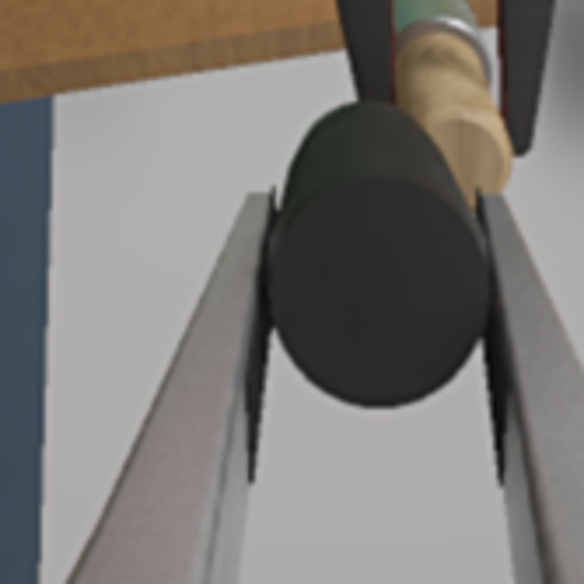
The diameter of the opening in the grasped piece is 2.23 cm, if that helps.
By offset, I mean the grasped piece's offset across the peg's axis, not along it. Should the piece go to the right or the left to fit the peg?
It should go to the right.

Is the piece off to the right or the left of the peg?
It's off to the left.

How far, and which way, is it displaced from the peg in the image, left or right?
17 mm left

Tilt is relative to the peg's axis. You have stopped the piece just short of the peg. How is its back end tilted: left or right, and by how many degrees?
Right, 2°

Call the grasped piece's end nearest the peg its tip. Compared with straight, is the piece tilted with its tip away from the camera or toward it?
It's tilted with its tip away from the camera.

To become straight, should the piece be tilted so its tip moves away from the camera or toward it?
It should be tilted so its tip moves toward the camera.
